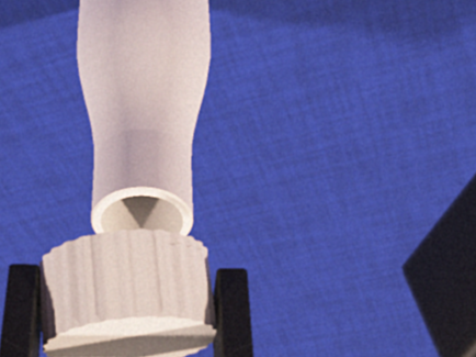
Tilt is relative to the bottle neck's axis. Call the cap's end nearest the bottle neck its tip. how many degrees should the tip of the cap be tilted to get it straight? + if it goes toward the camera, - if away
-16.2°

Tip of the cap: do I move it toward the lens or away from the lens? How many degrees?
Away from the lens, 16.2°

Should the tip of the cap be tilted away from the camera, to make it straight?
Yes

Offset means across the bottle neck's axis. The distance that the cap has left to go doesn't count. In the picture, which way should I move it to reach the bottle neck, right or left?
right

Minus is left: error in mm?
-3 mm

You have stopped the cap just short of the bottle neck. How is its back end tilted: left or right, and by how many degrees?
Right, 5.9°

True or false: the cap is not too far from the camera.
True
